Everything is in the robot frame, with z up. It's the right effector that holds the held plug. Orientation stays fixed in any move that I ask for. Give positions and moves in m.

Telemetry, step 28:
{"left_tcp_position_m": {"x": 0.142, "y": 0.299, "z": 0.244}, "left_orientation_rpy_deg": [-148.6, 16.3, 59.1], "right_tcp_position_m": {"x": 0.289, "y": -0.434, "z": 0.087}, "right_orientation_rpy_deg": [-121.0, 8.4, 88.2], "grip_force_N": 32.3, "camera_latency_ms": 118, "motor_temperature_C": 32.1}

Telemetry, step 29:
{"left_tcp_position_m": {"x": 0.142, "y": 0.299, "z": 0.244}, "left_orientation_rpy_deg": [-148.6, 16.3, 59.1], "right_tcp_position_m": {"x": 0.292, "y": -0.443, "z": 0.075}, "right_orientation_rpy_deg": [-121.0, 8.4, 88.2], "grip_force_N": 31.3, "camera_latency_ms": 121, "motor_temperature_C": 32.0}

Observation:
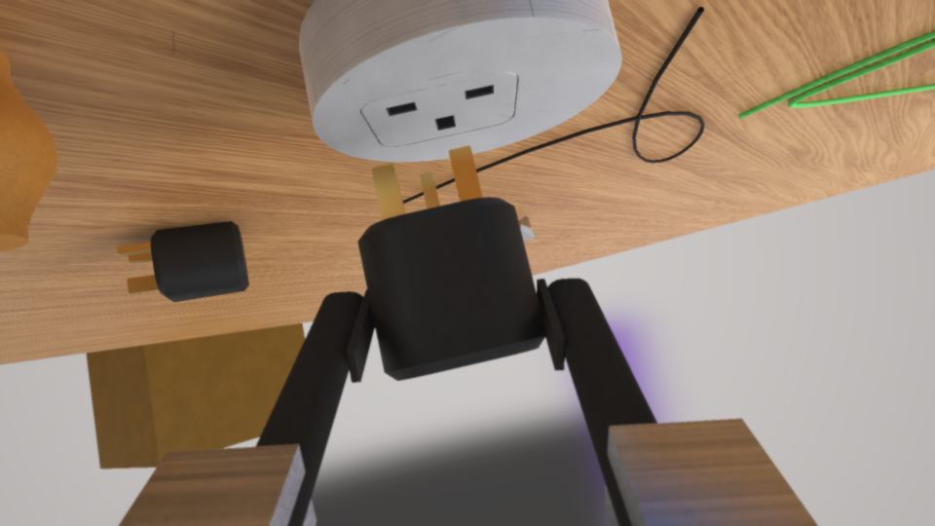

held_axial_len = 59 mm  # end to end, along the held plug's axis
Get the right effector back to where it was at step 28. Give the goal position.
{"x": 0.289, "y": -0.434, "z": 0.087}
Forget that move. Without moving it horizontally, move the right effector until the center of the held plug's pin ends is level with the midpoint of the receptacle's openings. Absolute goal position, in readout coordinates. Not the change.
{"x": 0.292, "y": -0.443, "z": 0.061}
